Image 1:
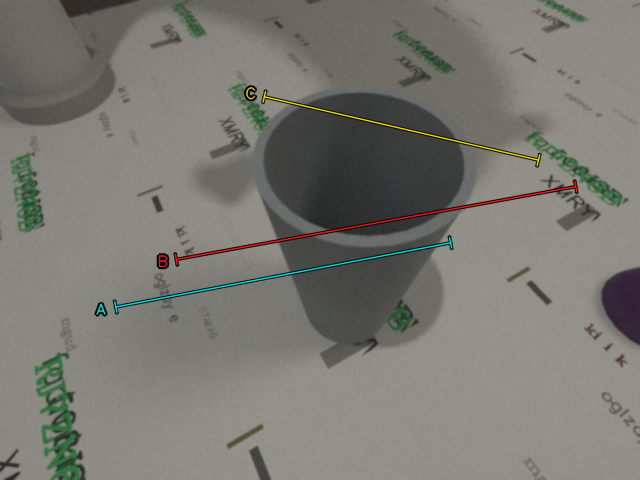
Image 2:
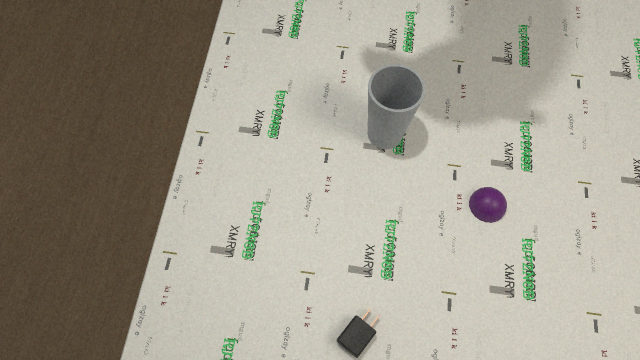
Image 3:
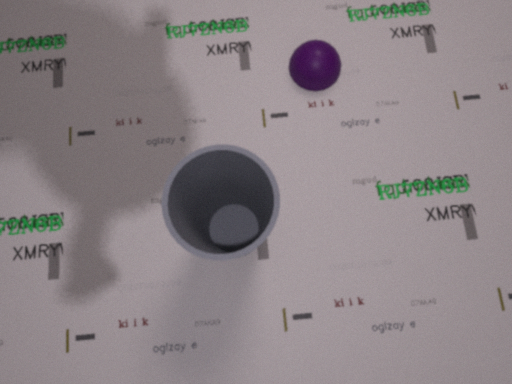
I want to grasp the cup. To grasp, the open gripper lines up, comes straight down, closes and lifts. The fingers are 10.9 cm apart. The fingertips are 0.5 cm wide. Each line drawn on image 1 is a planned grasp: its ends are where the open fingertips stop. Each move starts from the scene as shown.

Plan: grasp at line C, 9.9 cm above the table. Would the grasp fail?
Yes

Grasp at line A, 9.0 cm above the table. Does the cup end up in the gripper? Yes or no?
No

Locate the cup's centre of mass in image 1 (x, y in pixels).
(352, 251)
